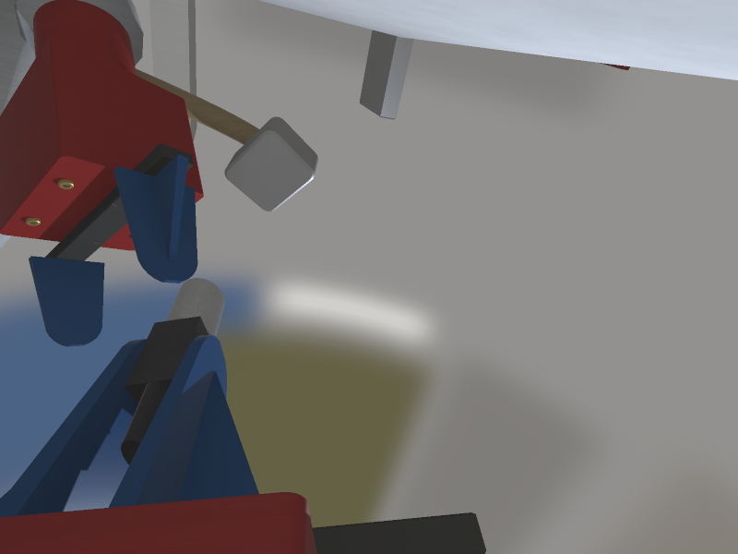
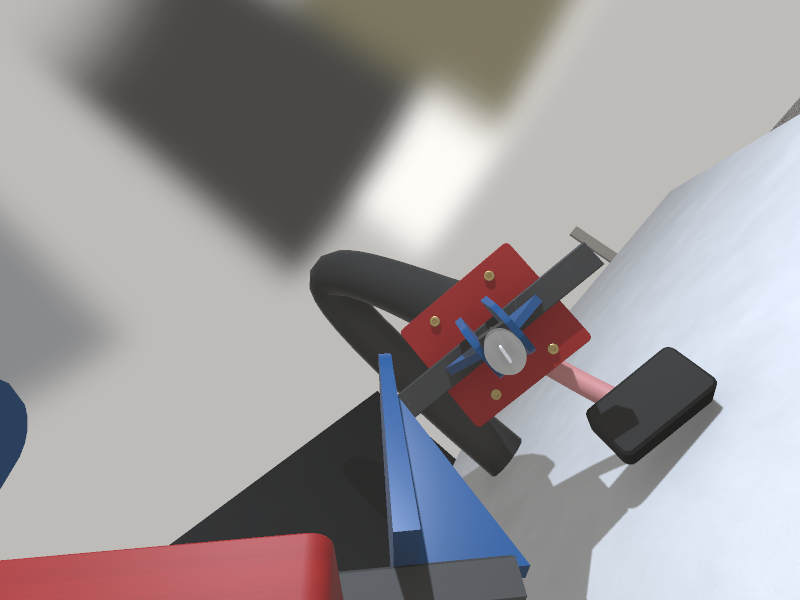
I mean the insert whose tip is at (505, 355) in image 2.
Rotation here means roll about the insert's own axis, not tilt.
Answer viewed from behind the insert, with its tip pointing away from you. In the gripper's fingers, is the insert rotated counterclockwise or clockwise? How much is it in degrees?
5 deg counterclockwise
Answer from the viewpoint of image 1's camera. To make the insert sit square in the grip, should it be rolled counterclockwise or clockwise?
clockwise
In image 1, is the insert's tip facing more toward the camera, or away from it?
away
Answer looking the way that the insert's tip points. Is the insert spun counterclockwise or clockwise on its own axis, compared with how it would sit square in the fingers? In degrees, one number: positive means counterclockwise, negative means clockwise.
5
